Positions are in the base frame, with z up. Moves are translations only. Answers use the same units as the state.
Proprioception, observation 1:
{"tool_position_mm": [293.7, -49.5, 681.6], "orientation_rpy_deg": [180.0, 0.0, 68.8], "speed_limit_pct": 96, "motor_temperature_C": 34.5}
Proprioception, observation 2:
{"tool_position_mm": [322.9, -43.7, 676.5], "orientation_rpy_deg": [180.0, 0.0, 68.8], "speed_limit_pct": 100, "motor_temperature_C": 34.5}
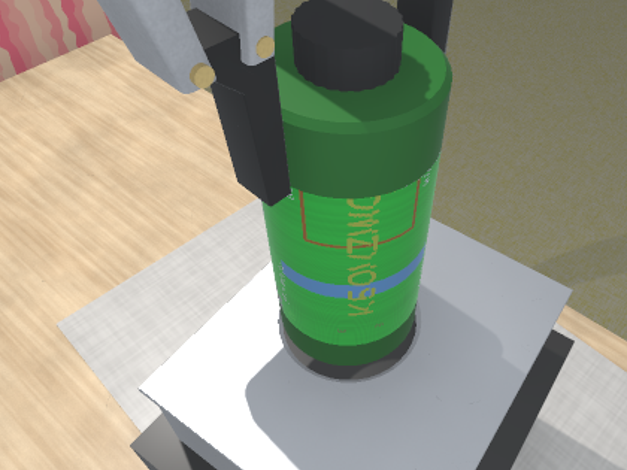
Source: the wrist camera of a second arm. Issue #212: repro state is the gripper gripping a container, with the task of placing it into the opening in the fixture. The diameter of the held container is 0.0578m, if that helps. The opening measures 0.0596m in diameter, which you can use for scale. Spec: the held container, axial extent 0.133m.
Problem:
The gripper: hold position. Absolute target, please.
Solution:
[322.9, -43.7, 676.5]

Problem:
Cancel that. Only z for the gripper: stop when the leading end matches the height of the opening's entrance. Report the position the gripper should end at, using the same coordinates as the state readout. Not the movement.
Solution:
[322.9, -43.7, 669.0]

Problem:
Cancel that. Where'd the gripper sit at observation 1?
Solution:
[293.7, -49.5, 681.6]
